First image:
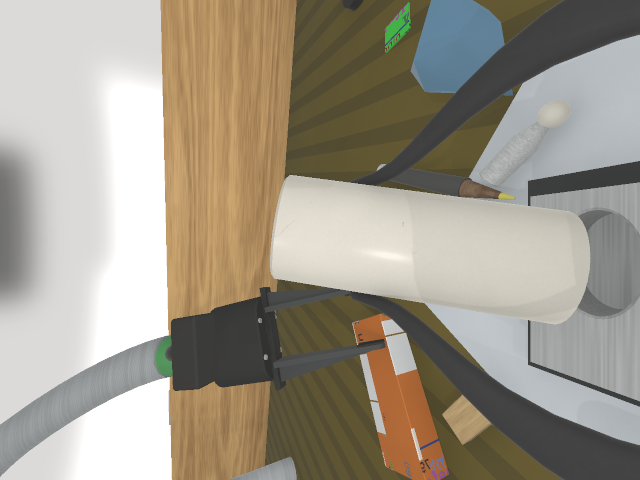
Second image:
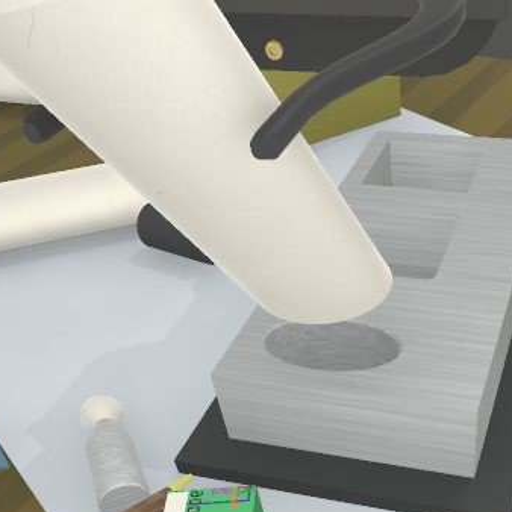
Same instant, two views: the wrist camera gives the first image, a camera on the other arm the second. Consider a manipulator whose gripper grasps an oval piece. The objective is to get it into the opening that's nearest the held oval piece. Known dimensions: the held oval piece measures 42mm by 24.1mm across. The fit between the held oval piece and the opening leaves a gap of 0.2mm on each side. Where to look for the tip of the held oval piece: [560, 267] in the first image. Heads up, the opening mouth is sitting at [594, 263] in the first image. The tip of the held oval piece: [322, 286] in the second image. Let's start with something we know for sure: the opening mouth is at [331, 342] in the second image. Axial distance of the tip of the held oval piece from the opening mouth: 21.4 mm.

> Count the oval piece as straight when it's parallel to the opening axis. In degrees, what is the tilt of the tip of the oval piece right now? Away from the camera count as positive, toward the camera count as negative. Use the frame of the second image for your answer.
+25°
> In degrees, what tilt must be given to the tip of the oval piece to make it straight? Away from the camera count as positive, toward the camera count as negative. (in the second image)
-25°
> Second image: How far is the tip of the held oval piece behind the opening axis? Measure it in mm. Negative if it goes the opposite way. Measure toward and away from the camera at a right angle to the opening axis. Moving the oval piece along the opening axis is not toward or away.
-2.8
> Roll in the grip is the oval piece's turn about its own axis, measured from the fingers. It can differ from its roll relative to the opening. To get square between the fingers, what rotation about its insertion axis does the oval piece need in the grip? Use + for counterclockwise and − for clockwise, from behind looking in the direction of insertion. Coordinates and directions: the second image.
-2°
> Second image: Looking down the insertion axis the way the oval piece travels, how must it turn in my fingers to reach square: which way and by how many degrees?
Clockwise, 2 degrees
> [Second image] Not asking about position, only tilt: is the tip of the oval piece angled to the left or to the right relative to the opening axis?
right
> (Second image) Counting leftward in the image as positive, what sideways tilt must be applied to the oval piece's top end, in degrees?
-20°
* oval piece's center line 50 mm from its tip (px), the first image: [423, 247]
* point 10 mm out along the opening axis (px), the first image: [583, 264]
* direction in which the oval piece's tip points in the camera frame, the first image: [0.99, 0.15, -0.08]
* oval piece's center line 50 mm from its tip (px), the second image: [228, 176]
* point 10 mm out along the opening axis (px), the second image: [327, 314]
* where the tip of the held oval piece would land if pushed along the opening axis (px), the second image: [331, 347]
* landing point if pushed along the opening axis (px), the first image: [585, 265]
